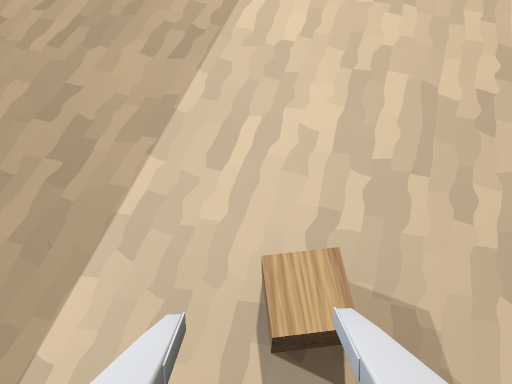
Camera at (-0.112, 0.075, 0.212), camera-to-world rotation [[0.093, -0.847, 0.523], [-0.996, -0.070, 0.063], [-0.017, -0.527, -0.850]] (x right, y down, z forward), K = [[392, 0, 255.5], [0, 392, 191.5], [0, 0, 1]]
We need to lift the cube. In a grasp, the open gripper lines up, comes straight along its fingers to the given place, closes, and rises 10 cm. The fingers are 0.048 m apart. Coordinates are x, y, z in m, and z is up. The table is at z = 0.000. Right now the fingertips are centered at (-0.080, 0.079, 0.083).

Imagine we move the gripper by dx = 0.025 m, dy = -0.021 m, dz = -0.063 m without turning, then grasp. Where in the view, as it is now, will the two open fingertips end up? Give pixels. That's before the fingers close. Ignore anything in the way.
(259, 305) and (357, 302)

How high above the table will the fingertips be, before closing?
0.020 m

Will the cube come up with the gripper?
Yes

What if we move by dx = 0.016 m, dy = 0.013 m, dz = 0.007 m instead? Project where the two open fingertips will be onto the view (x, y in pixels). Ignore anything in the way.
(152, 262) and (296, 257)

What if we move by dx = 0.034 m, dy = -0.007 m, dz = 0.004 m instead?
(219, 222) and (352, 217)

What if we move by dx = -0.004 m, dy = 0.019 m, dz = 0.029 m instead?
(92, 301) and (278, 294)

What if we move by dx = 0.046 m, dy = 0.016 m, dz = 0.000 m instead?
(167, 196) and (290, 192)

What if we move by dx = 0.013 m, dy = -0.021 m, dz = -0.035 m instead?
(256, 313) and (372, 309)

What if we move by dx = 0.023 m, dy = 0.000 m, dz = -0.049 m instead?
(212, 297) and (317, 293)

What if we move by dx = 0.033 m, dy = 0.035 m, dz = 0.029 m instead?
(78, 180) and (233, 175)

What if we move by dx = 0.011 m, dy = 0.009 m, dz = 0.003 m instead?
(163, 284) and (307, 279)
